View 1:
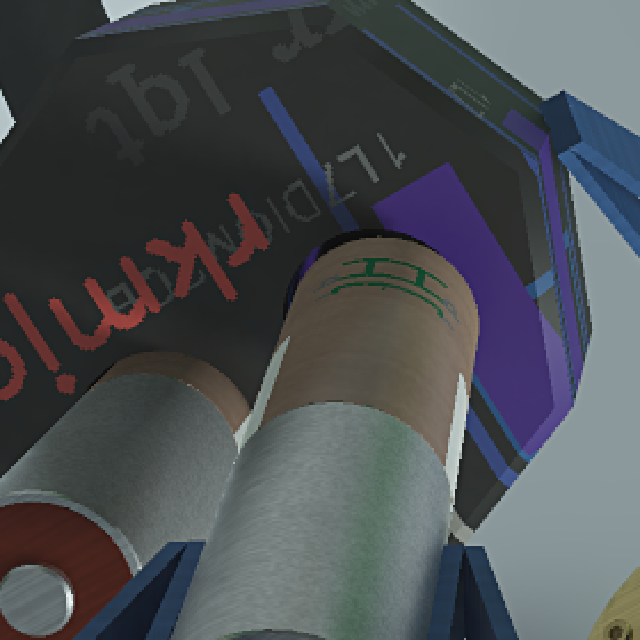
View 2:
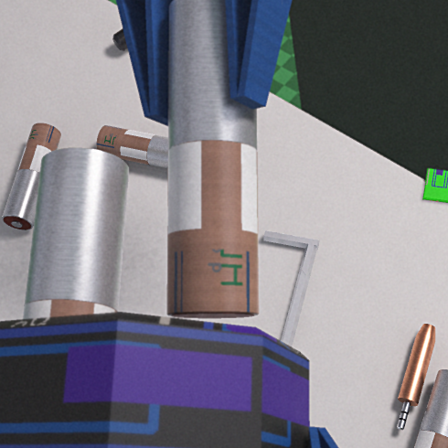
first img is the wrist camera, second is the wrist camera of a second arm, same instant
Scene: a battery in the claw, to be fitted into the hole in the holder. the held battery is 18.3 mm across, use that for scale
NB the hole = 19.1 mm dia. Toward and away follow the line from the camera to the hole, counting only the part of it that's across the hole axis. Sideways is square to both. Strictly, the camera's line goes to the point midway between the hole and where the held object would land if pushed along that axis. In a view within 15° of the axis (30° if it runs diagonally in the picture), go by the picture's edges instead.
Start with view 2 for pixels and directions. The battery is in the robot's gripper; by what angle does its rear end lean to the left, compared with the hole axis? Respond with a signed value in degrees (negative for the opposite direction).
2

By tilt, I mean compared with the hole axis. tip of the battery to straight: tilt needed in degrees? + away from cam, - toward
-10°

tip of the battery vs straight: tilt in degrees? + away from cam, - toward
+10°
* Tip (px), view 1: x=385, y=321
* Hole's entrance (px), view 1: x=376, y=320
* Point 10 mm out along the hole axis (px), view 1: x=358, y=350
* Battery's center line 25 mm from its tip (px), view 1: x=352, y=450
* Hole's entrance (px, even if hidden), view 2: x=199, y=344
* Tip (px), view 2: x=213, y=316
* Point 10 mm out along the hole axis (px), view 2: x=201, y=294
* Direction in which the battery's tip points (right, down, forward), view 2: [0.01, 0.99, -0.16]
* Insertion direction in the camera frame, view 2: [-0.03, 0.94, -0.33]
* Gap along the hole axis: 6 mm
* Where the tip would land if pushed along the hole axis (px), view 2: x=211, y=344
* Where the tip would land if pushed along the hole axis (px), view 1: x=395, y=305
